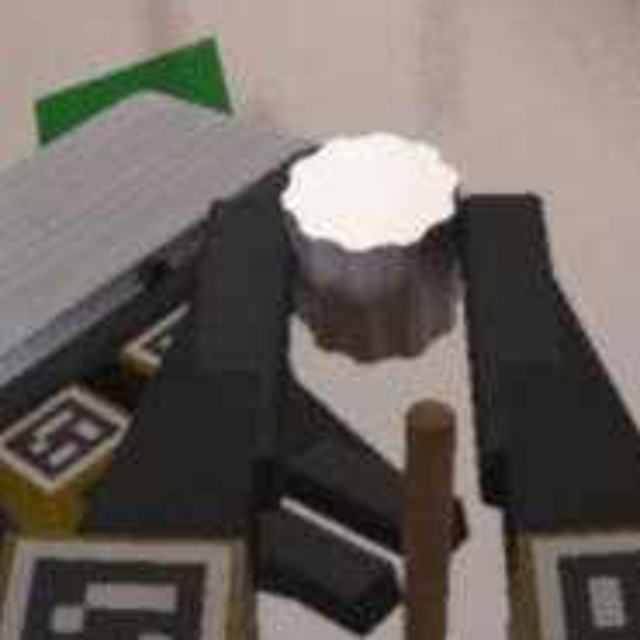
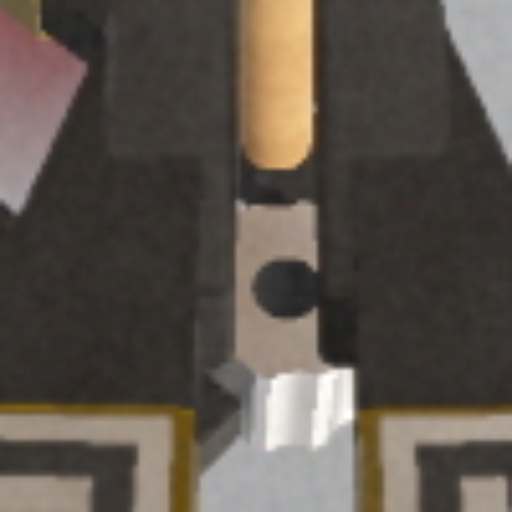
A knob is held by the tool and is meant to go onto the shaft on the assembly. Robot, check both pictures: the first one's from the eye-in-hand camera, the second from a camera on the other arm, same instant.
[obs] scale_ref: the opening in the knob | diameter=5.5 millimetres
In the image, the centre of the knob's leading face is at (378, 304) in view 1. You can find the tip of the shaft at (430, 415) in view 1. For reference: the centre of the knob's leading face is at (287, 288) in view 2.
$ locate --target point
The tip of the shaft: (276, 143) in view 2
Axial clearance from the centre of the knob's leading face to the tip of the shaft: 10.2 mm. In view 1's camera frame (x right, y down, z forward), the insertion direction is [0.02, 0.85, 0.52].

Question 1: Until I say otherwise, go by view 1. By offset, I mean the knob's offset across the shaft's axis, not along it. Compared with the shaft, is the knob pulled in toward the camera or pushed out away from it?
Pushed out
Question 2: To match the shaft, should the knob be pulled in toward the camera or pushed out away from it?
Pulled in
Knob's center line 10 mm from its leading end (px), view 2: (283, 342)
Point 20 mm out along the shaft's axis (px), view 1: (433, 269)
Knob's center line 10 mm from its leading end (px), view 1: (373, 228)
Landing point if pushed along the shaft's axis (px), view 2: (288, 228)
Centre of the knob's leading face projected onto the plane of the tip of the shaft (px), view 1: (380, 375)
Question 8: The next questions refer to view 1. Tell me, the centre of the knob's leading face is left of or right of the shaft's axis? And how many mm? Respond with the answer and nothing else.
Left, 5.0 mm
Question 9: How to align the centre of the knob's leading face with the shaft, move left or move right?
Right
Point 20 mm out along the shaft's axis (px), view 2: (276, 260)
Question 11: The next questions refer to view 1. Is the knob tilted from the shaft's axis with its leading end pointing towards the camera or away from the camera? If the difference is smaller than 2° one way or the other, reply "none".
none
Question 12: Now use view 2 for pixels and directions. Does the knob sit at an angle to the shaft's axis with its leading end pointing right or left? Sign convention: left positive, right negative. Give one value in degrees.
-1.7
